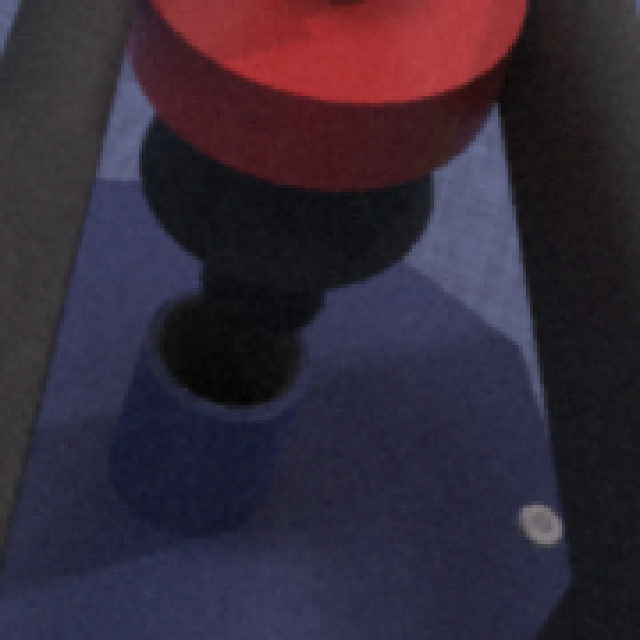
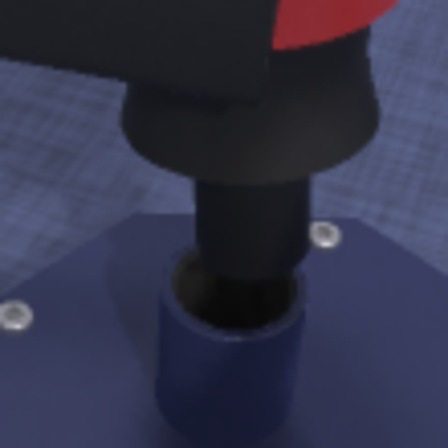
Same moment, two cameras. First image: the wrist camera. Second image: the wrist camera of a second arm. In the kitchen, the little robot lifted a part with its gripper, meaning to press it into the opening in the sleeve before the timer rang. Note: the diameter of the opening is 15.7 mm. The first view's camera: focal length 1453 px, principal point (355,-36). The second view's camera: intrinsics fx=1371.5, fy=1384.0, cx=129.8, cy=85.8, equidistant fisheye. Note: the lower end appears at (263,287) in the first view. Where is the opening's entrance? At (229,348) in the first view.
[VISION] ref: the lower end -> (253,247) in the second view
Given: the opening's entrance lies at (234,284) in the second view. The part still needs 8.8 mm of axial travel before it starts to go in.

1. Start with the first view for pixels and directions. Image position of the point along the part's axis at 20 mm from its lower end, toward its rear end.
(287,173)
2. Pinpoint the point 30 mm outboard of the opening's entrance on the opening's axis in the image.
(294,164)
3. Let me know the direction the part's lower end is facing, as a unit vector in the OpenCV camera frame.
[-0.17, 0.76, 0.63]
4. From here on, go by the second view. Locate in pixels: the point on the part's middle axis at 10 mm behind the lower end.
(252,183)
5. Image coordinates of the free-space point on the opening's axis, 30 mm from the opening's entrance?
(250,108)
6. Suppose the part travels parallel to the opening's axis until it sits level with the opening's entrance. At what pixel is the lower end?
(248,295)
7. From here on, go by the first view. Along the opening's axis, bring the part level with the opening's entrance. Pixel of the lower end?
(245,337)
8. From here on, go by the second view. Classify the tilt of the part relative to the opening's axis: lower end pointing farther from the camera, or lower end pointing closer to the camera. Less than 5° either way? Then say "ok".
closer
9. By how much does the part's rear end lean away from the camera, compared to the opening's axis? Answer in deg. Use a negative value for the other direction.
6
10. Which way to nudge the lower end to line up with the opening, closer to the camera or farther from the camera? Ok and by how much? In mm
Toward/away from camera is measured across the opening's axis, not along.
1.8 mm farther
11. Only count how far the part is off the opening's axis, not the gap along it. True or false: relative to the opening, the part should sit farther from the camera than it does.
True
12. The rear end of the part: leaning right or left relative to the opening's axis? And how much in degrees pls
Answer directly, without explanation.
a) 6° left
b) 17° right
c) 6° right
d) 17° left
a
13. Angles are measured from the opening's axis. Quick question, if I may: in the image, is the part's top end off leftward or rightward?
It is off 6° leftward.
